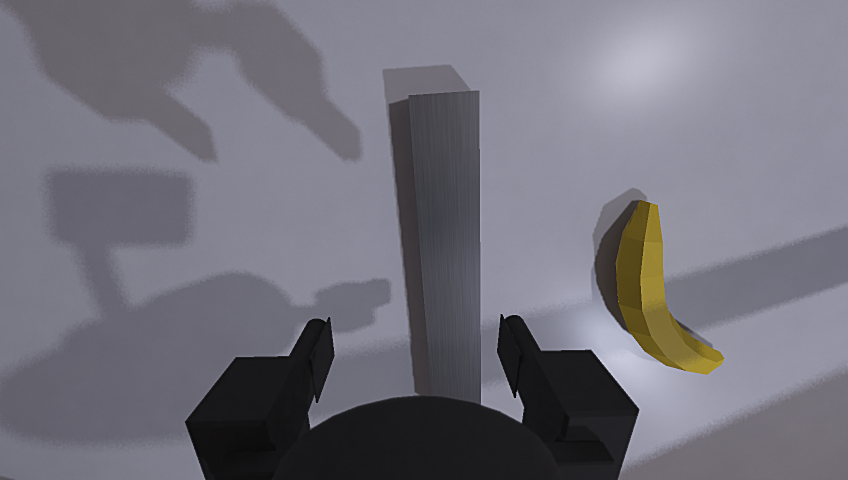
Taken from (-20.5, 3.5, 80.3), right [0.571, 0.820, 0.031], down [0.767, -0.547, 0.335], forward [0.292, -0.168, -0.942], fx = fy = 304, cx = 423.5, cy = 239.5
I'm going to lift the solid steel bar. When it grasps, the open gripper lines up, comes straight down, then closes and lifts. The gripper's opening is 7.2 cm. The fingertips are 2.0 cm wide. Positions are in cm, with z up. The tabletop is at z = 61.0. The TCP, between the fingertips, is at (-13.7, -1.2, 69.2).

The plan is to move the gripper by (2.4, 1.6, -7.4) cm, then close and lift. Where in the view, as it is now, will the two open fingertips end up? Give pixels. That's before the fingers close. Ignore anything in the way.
(401, 279) and (507, 277)

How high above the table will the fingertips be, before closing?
0.8 cm

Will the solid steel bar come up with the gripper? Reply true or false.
true

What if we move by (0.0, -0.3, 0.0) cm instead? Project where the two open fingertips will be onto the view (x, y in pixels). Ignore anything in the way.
(327, 340) and (492, 336)

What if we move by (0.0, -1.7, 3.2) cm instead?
(270, 421) and (481, 415)
